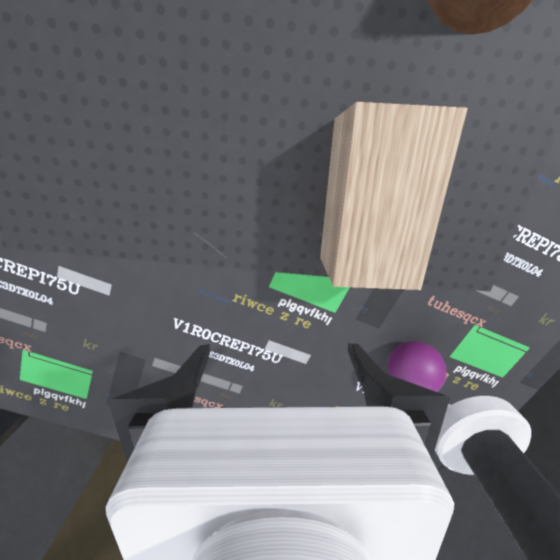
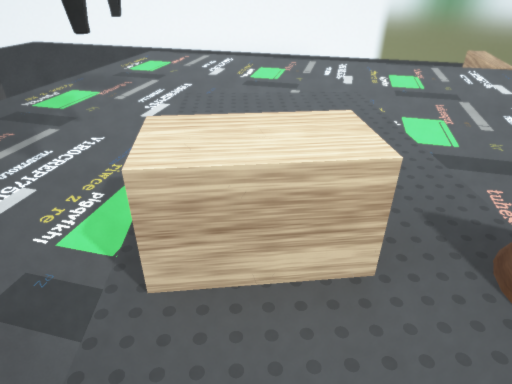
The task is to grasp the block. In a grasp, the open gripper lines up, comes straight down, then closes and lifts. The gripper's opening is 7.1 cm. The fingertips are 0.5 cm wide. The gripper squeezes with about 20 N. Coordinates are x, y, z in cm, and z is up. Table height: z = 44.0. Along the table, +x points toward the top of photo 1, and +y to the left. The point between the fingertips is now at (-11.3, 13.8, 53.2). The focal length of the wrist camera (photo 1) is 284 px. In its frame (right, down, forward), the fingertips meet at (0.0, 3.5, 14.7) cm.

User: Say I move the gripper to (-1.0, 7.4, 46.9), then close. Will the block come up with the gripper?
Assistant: Yes

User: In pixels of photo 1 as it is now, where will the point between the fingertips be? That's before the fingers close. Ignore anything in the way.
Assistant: (388, 134)
